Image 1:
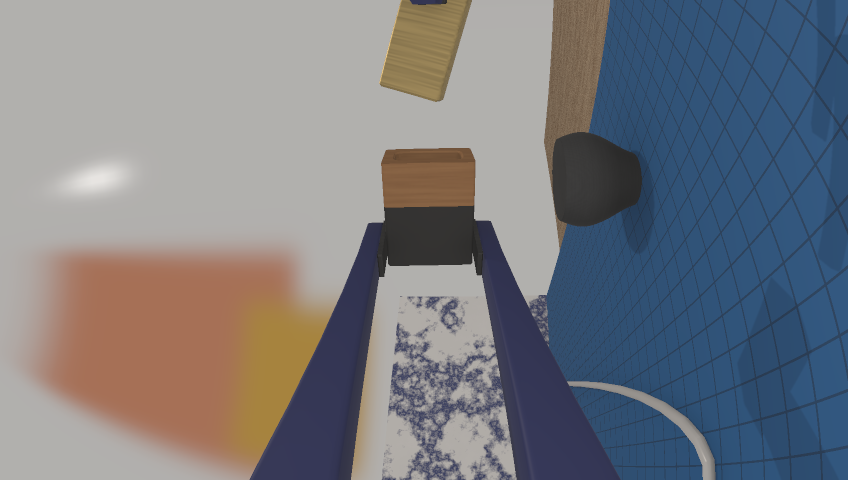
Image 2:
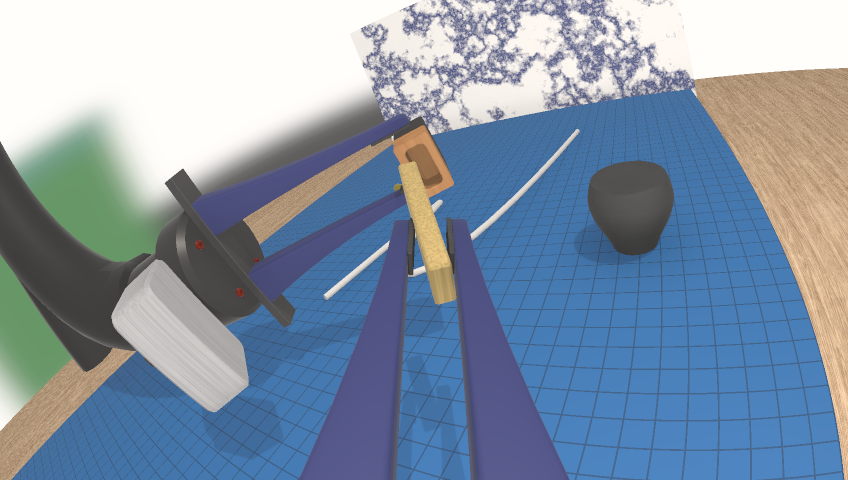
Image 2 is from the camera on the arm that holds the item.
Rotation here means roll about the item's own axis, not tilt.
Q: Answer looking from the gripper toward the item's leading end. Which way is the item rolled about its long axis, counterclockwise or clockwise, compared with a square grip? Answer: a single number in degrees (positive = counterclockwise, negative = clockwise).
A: 7
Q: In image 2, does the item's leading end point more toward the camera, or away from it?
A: away
